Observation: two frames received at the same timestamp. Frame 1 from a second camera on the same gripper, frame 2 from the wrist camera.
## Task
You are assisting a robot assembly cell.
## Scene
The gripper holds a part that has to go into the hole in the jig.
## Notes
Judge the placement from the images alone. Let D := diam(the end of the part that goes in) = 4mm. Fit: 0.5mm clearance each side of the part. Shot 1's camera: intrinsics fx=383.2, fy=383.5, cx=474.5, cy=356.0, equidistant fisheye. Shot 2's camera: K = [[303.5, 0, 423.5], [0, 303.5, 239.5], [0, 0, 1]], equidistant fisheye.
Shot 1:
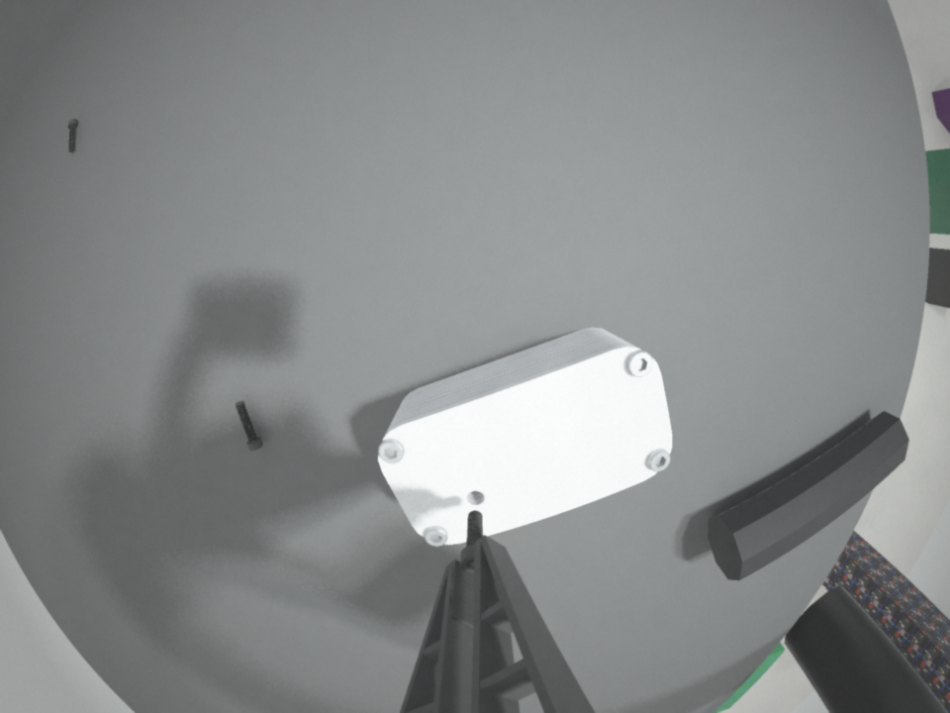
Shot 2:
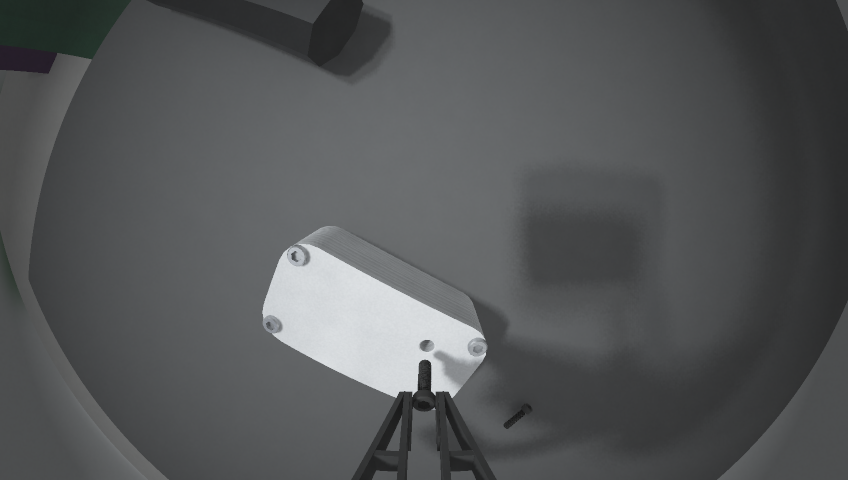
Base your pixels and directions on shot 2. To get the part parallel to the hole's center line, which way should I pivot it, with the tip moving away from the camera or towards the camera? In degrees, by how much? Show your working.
If it were straight, the part would be seen about 37° from end-on
It's seen about 39° from end-on
Its tail end leans 39 - 37 = 2° away from the camera, so its tip points towards the camera
Answer: away, 2°

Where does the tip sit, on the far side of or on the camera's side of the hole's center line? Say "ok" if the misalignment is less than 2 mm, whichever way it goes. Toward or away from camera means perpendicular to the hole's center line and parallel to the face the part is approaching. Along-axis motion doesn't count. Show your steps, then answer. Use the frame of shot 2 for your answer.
Shot 2: tip at [425, 364], hole at [427, 346]
Shot 1: tip at [475, 515], hole at [475, 499]
Let g be the gap along the axis, d the offset away from shot 2's camera, and s the offset to the right in shot 2
s ≈ -0.8 mm
In shot 2 it looks 5.6 mm out along the axis: 0.55 g + 0.83 d + 0.01 s = 5.6
In shot 1 it looks 4.3 mm out along the axis: 0.57 g - 0.53 d + 0.63 s = 4.3
Solving: g = 9.1 mm, d = 0.7 mm
Answer: ok

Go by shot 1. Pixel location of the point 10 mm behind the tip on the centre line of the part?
[474, 540]

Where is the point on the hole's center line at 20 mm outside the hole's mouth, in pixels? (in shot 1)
[475, 547]

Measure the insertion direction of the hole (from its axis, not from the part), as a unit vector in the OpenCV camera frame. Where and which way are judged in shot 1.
[0.00, -0.23, 0.97]

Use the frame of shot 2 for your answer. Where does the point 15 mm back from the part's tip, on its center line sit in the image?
[424, 396]

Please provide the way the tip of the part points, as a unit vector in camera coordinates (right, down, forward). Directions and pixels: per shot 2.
[0.02, -0.26, 0.97]

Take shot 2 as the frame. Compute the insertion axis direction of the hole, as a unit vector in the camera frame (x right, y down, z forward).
[0.00, -0.23, 0.97]

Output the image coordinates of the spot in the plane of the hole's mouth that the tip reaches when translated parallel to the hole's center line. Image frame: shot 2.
[424, 348]

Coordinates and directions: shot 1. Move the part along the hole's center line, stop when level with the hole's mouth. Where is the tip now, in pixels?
[475, 495]
